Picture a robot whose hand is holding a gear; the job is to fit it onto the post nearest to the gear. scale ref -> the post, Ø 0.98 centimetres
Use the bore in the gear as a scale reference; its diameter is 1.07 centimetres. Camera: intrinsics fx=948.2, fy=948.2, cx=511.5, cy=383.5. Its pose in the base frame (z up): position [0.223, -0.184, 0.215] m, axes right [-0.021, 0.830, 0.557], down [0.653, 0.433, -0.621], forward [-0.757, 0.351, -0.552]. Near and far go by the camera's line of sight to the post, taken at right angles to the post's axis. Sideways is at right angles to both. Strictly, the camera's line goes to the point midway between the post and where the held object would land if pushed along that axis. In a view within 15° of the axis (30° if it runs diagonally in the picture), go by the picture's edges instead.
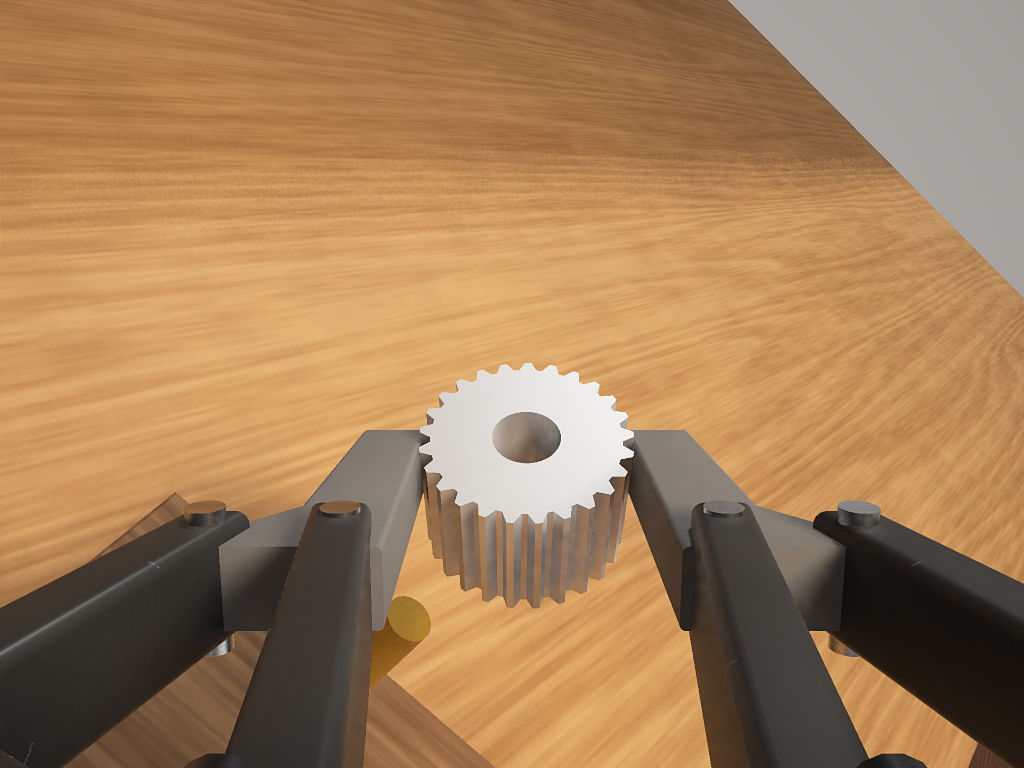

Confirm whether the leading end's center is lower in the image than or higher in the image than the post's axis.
Lower
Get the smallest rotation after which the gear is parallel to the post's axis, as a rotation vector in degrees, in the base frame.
[-34, -4, 0]
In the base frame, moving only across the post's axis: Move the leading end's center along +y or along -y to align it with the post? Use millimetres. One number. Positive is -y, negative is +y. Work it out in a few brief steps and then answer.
Move toward the bottom of the picture ≈ -2.2 mm, along [0.53, 0.84, 0.00]
Move to the far side ≈ 3.0 mm, along [-0.84, 0.53, 0.00]
y: -2.2 × 0.84 + 3.0 × 0.53 = -0.3 mm
=> 0.3
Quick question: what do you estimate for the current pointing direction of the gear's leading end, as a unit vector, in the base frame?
[-0.07, 0.55, -0.83]
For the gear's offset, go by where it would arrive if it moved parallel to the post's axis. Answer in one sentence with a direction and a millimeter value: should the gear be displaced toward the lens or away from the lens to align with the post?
It should be displaced 3.0 mm away from the lens.
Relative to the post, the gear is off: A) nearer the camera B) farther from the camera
A
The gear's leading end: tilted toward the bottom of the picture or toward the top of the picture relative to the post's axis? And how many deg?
Down, 26°
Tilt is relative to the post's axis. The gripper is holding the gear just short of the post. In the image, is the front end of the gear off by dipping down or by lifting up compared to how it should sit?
down
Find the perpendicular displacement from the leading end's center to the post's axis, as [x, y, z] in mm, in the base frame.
[-3.7, -0.3, 0.0]
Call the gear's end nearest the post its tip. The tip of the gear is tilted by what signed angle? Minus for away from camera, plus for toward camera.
-23°
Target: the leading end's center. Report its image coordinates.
(525, 524)
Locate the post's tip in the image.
(409, 618)
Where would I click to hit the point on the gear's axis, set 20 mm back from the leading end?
(526, 446)
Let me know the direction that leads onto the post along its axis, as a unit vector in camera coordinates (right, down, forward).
[-0.56, 0.62, 0.55]
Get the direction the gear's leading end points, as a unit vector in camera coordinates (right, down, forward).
[0.00, 0.71, 0.70]
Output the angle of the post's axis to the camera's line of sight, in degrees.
42°
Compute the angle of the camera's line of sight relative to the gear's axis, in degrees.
37°
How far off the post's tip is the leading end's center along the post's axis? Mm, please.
39.8 mm
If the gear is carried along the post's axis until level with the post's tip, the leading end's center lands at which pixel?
(408, 635)
